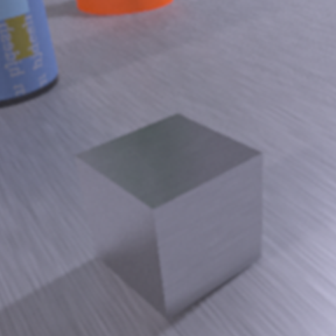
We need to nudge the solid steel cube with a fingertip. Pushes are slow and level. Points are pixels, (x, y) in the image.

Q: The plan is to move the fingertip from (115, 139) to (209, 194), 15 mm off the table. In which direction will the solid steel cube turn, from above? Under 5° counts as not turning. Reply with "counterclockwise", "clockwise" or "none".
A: clockwise
